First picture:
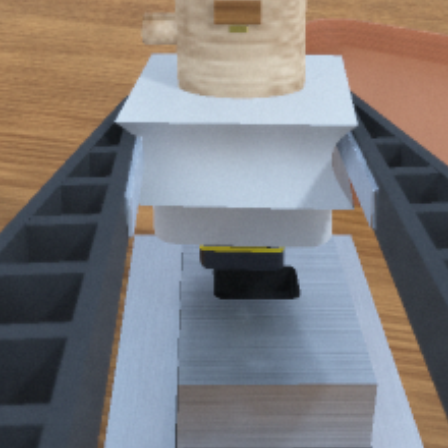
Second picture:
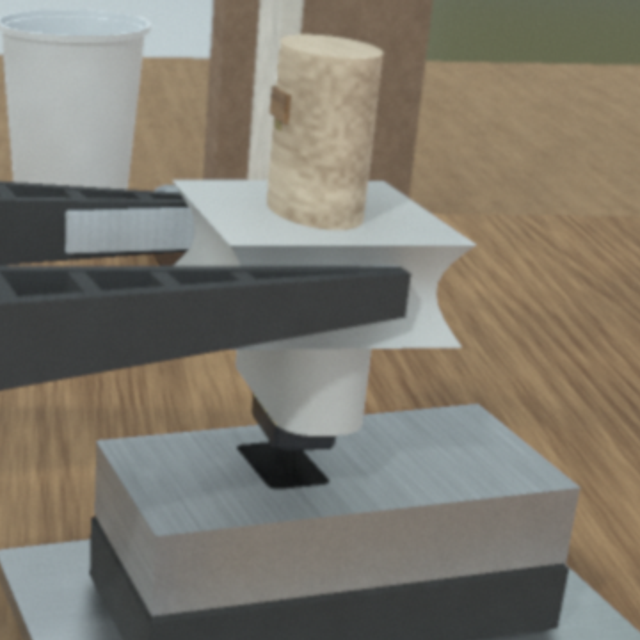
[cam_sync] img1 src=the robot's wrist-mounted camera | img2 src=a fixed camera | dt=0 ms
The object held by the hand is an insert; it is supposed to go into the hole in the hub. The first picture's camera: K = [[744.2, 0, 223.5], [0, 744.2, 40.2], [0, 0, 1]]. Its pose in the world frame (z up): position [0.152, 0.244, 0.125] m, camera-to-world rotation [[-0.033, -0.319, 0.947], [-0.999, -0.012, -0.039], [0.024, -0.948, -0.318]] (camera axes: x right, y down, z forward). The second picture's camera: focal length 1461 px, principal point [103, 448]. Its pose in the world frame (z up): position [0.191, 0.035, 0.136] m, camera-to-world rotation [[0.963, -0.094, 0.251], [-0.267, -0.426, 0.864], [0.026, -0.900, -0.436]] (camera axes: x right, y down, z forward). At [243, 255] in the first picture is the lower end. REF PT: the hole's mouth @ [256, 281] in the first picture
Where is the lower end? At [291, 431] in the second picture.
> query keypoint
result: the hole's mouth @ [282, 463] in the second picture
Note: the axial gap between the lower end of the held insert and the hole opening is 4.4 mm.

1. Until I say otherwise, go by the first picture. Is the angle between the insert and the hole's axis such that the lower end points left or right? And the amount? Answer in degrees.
Right, 2°
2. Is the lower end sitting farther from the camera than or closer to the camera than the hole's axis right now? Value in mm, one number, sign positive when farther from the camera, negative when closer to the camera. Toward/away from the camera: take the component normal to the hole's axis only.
+2.1
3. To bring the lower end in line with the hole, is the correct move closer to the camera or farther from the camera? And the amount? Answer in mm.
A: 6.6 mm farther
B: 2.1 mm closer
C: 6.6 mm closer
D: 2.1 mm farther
B
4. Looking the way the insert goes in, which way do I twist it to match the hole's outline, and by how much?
Counterclockwise, 6°
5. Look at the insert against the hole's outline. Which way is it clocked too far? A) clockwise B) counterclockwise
A
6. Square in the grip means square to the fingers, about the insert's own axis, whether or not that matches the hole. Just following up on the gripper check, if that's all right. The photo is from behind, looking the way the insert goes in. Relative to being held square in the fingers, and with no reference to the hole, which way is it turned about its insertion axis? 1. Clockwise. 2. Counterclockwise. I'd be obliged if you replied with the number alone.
1
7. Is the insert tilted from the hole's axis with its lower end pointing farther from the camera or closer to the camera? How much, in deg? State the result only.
Closer, 1°
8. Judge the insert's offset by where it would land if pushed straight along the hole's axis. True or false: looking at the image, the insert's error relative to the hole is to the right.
False
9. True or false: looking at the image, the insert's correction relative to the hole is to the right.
True
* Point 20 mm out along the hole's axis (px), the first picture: [259, 193]
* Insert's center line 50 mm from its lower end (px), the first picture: [240, 15]
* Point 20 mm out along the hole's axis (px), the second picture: [292, 349]
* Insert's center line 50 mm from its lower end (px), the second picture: [322, 122]
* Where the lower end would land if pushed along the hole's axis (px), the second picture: [289, 455]
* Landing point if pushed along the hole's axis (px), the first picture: [242, 274]
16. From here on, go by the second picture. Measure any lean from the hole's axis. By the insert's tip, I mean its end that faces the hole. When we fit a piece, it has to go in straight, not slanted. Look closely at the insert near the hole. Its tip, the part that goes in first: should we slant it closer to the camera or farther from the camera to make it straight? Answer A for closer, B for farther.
B
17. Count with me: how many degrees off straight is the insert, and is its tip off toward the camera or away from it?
3 degrees, toward the camera.
